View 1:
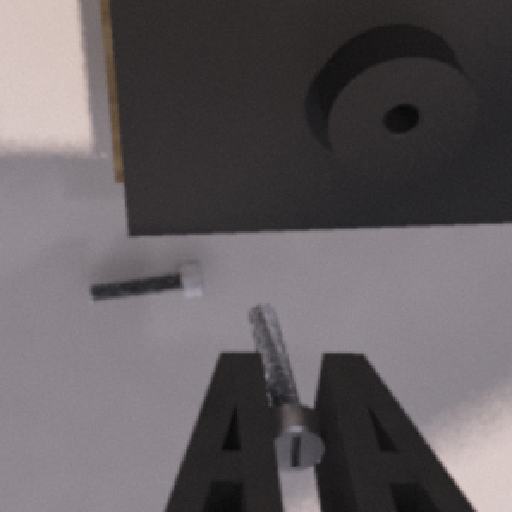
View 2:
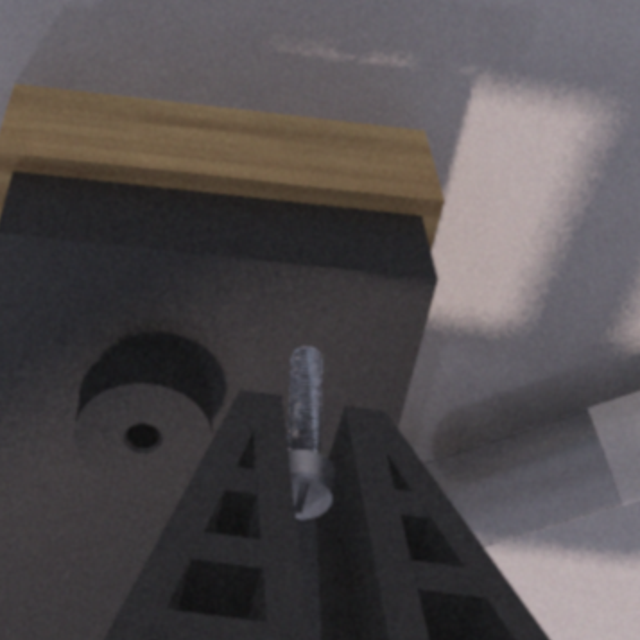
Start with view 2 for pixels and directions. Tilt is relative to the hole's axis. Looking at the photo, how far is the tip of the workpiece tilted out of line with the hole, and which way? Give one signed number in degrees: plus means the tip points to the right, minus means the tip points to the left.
4°

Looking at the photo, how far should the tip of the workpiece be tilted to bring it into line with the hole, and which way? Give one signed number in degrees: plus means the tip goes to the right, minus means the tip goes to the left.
-4°

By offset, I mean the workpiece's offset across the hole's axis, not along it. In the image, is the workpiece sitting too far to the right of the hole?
Yes

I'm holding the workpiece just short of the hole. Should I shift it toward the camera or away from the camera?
I should shift it away from the camera.

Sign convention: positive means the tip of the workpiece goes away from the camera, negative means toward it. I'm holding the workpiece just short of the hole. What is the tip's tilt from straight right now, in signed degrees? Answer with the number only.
-4

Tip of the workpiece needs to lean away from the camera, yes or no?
Yes

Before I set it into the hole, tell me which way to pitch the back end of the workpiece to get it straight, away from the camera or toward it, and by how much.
Toward the camera by 4°
